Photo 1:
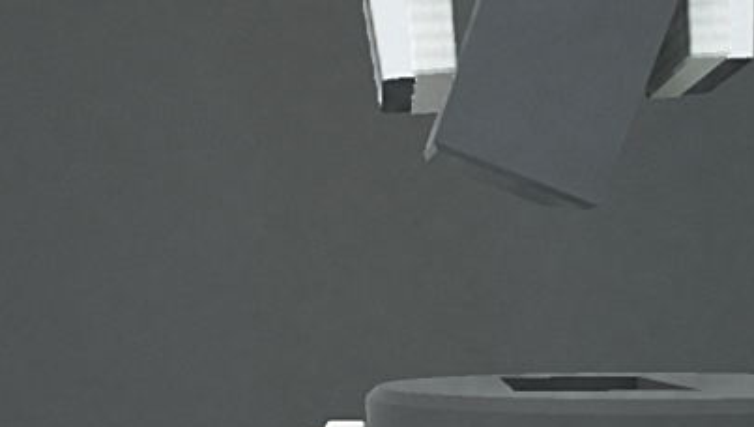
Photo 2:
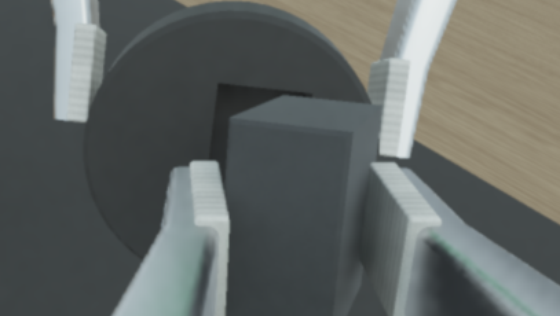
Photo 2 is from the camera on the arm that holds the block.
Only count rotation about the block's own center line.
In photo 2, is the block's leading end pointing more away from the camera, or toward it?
away
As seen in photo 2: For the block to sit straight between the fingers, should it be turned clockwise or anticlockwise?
anticlockwise
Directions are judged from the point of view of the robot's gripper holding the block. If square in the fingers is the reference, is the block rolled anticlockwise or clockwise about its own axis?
clockwise
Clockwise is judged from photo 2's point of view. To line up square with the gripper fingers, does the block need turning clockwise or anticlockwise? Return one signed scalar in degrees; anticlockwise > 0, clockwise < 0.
2
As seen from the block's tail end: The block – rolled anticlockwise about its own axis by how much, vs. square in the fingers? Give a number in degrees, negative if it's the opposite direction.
-2
